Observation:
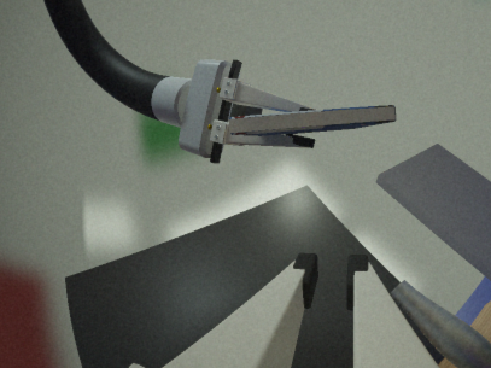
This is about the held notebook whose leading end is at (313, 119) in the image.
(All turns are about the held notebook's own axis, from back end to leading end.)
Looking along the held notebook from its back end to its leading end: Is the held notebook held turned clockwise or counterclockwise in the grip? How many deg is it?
Clockwise, 17°
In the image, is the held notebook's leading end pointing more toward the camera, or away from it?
Toward
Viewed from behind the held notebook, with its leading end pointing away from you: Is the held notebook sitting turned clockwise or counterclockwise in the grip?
Clockwise
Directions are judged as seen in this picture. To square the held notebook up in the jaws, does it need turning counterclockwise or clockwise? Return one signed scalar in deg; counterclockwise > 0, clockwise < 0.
-17
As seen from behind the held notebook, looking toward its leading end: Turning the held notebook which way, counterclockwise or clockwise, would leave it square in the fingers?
Counterclockwise
